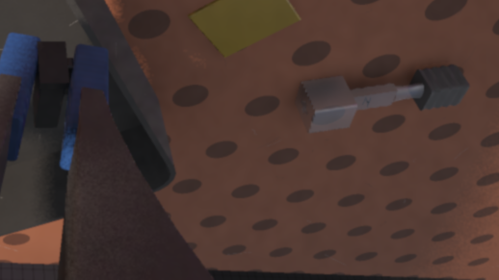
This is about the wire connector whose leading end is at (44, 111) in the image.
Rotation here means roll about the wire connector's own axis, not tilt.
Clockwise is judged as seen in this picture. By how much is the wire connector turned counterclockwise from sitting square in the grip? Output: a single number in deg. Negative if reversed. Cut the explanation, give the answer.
12
